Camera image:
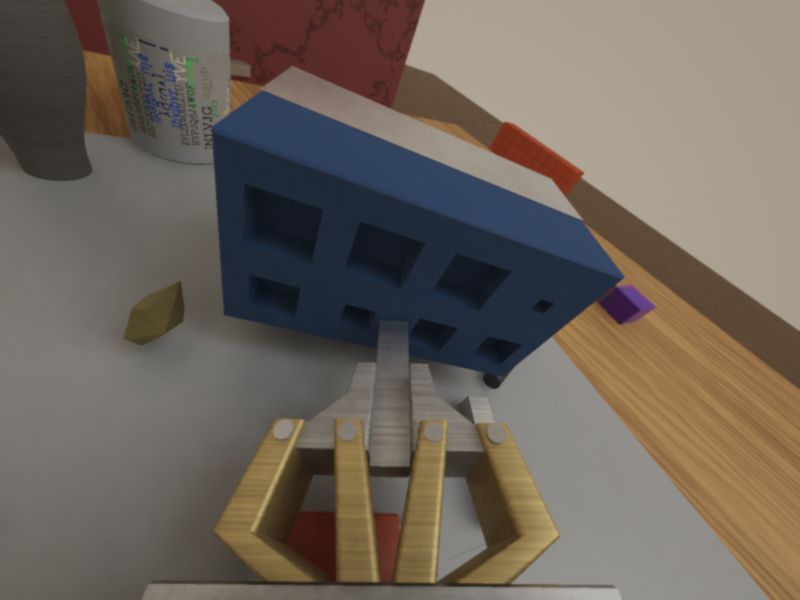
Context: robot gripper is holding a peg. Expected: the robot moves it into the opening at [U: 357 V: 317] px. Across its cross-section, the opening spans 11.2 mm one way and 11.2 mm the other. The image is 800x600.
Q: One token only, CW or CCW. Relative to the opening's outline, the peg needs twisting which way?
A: CW
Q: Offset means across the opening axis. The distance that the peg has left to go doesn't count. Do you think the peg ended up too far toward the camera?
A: No
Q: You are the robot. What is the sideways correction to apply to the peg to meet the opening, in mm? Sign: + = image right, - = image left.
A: -13.6 mm
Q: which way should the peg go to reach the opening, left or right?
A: left
